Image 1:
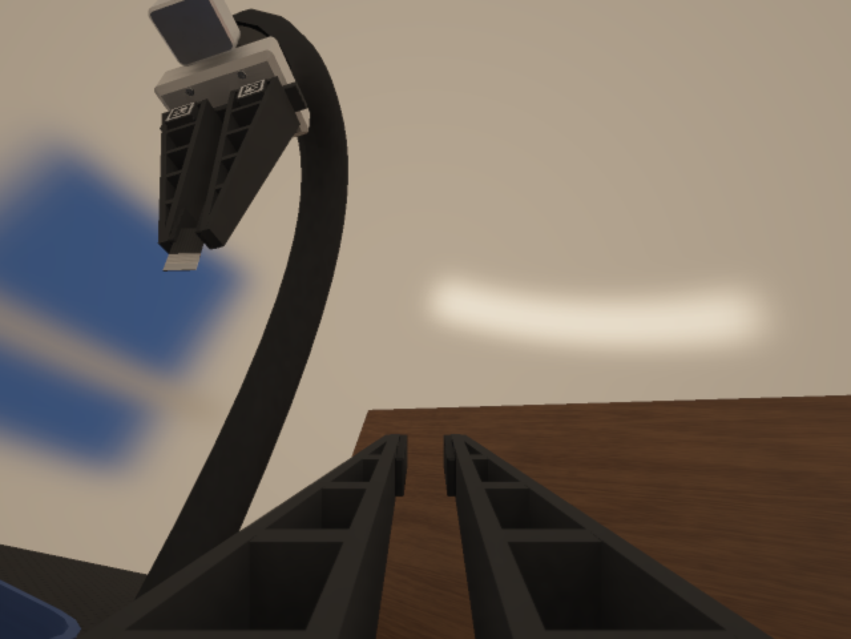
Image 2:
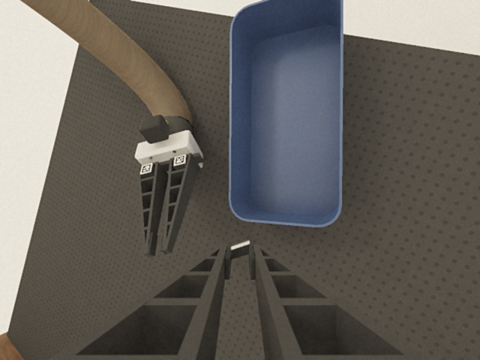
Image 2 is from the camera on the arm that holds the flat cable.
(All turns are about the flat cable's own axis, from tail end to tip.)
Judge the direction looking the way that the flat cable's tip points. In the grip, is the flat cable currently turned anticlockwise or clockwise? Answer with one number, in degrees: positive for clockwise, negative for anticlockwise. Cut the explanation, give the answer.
-18
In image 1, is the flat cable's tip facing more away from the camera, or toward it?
toward
